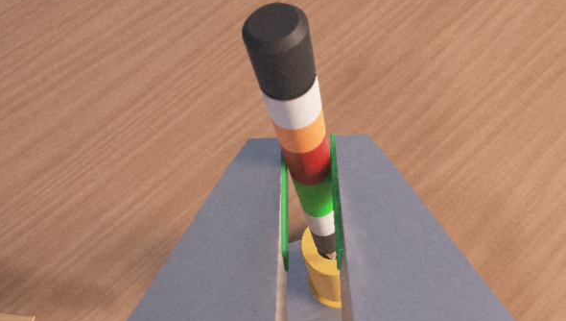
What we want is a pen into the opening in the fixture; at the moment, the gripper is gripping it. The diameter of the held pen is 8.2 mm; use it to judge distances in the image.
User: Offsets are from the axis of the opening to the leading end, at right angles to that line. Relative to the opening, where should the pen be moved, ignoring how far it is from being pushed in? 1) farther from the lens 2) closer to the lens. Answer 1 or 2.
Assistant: 1
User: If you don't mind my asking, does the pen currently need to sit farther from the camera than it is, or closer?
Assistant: farther
